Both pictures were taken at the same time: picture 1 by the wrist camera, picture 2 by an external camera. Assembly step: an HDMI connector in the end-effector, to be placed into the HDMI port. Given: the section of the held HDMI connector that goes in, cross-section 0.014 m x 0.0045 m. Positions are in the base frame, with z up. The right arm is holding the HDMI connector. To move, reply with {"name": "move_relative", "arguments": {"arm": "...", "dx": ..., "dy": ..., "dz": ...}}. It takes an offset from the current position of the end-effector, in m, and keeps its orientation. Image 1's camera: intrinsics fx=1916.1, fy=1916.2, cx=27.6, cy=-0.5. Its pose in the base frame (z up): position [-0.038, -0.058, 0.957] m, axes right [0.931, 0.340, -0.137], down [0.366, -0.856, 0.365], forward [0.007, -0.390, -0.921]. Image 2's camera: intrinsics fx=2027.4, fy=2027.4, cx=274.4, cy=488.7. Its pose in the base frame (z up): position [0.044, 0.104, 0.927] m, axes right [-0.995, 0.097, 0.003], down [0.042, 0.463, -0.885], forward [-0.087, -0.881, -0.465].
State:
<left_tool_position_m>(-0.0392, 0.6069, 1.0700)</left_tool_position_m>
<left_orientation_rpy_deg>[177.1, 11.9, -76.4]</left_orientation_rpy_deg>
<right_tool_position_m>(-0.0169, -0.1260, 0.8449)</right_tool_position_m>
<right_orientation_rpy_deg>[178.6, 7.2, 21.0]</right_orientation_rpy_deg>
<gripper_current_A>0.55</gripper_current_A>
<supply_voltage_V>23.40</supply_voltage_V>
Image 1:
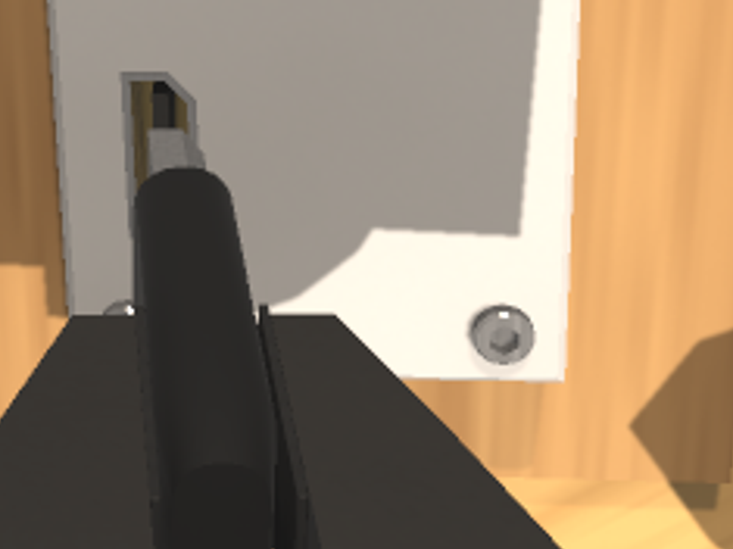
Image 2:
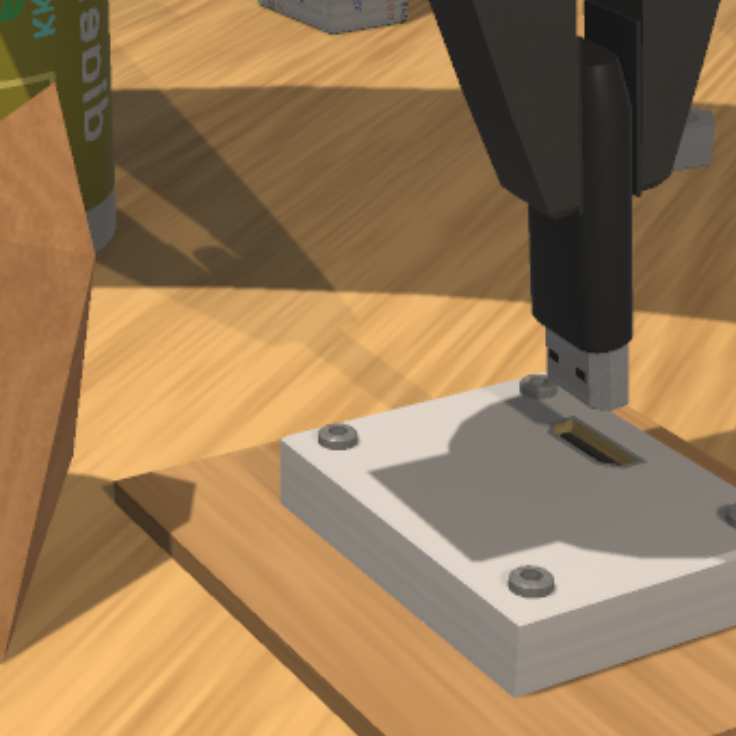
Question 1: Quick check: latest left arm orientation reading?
[177.1, 11.9, -76.4]
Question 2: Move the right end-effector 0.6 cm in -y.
{"name": "move_relative", "arguments": {"arm": "right", "dx": 0.0000, "dy": -0.0060, "dz": 0.0000}}
